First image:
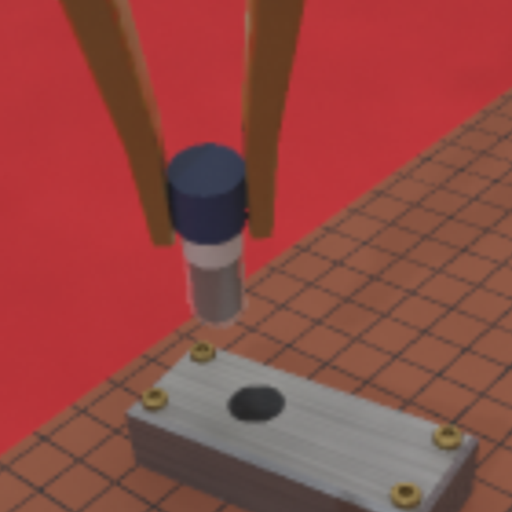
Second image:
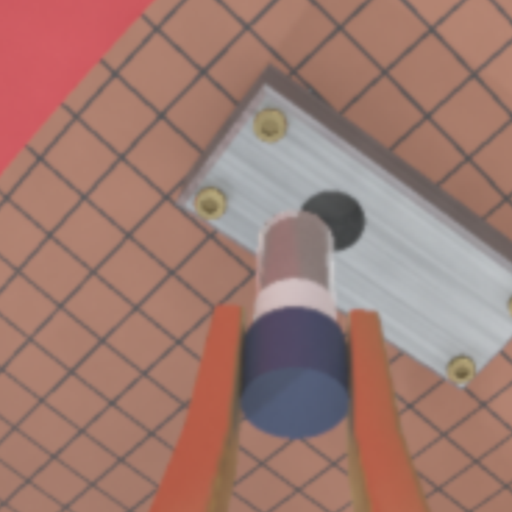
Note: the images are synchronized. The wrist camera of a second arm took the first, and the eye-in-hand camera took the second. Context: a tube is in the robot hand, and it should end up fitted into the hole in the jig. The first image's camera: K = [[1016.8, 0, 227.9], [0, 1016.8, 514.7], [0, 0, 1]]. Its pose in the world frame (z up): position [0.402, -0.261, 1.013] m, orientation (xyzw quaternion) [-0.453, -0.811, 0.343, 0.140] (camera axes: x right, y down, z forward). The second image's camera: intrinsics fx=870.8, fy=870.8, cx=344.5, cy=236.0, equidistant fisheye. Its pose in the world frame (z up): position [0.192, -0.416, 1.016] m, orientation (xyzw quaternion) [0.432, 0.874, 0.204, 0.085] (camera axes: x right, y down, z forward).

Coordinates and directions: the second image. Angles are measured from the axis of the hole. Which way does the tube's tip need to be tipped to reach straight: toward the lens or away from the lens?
Away from the lens, by 12°.
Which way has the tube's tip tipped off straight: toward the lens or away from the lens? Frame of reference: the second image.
Toward the lens, by 12°.
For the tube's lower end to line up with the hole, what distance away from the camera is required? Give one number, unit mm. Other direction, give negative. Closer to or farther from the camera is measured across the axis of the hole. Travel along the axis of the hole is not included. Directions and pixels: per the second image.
+7.5
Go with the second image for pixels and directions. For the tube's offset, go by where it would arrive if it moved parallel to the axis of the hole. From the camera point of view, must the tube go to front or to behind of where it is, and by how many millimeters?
To behind, 7.5 mm
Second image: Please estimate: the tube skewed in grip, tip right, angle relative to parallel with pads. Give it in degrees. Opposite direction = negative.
-1
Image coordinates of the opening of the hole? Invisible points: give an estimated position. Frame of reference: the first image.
(256, 403)
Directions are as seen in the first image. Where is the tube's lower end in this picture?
(218, 309)
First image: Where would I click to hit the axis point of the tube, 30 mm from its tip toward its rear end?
(209, 207)
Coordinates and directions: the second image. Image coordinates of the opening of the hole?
(331, 222)
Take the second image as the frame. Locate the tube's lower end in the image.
(295, 236)
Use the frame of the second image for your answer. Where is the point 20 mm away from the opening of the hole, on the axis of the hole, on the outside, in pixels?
(332, 267)
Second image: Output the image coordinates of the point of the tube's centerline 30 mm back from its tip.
(294, 357)
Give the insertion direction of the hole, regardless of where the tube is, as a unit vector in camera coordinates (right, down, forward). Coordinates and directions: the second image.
[-0.03, -0.43, 0.90]
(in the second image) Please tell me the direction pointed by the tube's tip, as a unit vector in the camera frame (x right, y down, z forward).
[-0.04, -0.61, 0.79]
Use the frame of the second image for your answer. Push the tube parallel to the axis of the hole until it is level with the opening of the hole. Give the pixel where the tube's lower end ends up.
(298, 187)
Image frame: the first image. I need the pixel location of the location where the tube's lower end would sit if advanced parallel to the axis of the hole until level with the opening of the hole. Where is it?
(226, 386)
